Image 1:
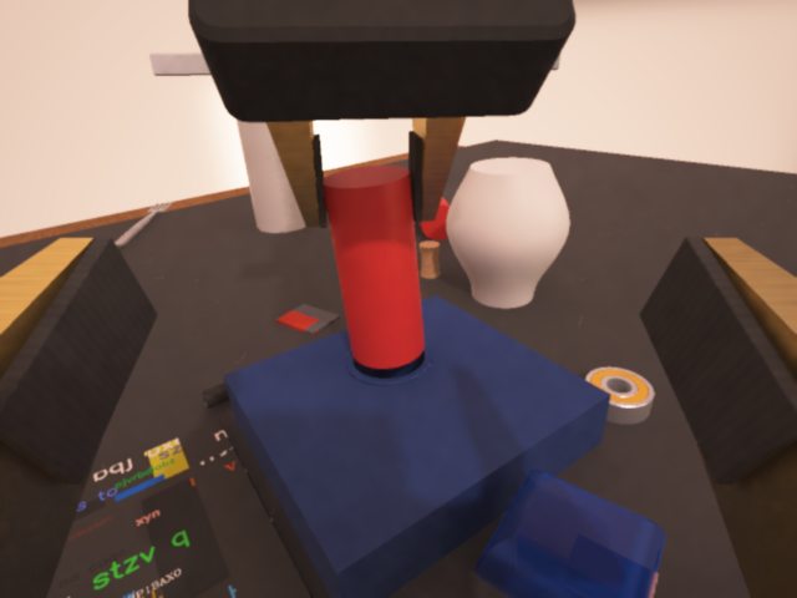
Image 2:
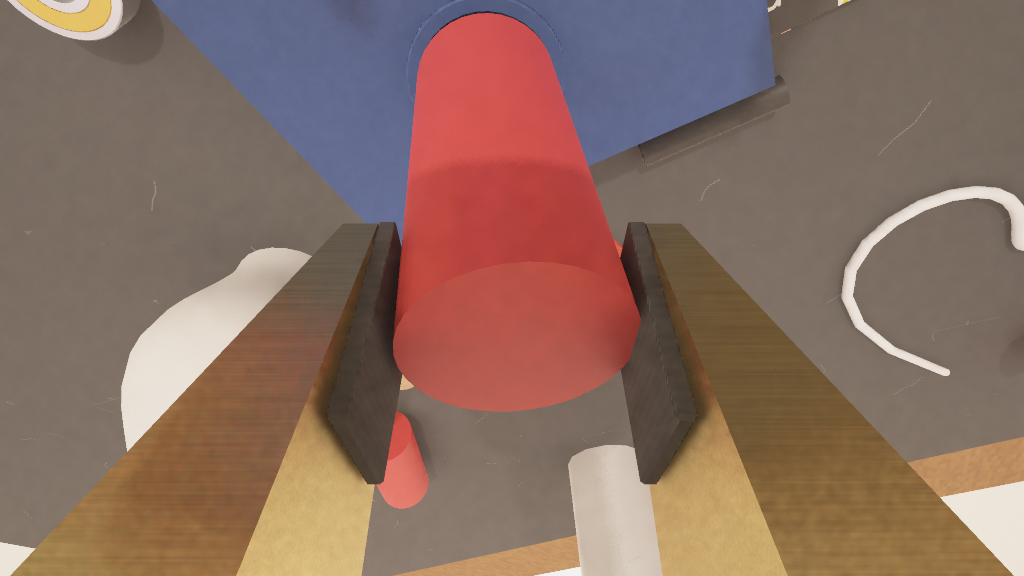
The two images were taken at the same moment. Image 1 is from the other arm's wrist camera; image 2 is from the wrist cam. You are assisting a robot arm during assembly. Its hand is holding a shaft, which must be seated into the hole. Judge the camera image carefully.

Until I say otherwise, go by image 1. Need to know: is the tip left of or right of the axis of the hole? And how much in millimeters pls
0 mm
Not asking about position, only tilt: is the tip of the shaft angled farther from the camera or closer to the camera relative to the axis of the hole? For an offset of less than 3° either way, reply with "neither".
neither
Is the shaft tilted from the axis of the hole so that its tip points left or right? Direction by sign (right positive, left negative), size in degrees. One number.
+3
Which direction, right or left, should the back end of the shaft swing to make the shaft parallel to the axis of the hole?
Right
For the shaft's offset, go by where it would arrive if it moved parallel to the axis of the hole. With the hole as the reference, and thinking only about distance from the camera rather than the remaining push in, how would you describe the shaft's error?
Closer to the camera than the target
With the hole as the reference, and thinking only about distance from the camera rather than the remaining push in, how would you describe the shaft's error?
Closer to the camera than the target
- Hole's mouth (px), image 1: (388, 356)
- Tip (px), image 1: (388, 346)
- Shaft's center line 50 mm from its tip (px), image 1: (374, 238)
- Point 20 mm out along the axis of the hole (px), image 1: (385, 317)
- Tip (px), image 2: (486, 87)
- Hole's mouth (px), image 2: (487, 83)
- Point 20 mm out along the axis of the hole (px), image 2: (487, 126)
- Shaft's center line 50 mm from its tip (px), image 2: (504, 228)
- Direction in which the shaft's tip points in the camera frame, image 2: [-0.09, -0.73, 0.68]
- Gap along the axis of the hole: 7 mm
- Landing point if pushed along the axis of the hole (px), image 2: (486, 74)
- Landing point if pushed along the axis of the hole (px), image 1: (389, 359)
